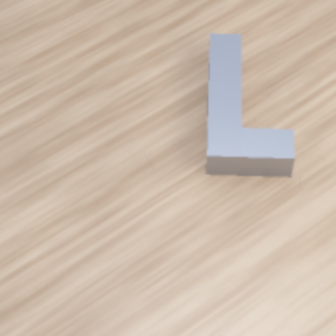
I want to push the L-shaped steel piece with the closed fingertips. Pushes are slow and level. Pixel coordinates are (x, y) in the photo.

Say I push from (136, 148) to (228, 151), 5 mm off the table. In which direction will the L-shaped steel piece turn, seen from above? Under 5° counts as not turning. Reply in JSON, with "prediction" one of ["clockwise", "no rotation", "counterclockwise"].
{"prediction": "counterclockwise"}
